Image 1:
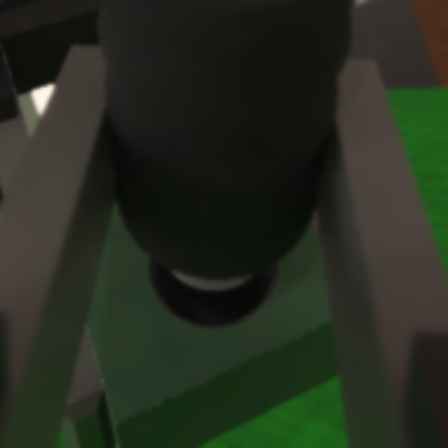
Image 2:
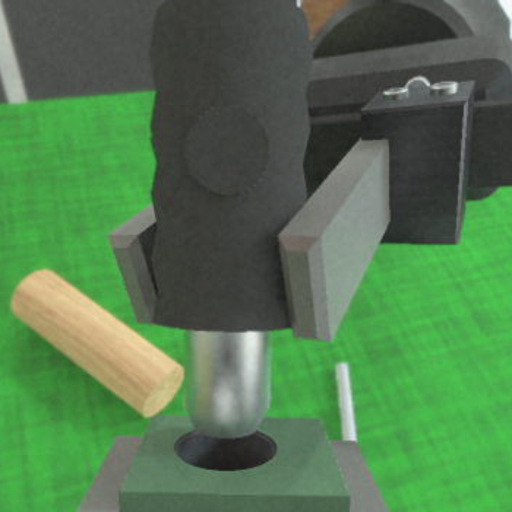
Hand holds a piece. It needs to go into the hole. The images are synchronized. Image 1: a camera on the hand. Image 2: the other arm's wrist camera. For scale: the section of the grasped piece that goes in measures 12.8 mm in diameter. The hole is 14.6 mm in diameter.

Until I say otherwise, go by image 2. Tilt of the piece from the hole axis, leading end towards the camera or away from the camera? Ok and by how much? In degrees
Towards, 4 deg
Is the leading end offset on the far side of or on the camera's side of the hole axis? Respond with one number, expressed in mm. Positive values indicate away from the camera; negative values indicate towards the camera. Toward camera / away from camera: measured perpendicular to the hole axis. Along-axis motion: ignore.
0.0
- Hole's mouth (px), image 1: x=213, y=260
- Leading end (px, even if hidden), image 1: x=213, y=247
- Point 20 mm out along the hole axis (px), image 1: x=212, y=164
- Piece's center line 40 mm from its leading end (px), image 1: x=224, y=34
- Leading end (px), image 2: x=226, y=427
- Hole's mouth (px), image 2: x=225, y=446
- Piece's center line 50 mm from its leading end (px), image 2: x=231, y=68
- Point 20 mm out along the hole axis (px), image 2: x=227, y=317
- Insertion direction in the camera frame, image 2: [-0.02, 0.97, 0.25]
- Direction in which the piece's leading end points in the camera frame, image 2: [-0.02, 0.98, 0.18]
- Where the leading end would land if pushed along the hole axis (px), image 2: x=225, y=446
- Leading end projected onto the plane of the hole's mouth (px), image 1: x=213, y=260
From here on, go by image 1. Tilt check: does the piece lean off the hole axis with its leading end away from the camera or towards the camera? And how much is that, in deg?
Away, 4 deg
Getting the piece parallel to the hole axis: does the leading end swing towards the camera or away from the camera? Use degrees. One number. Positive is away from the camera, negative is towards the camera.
-4
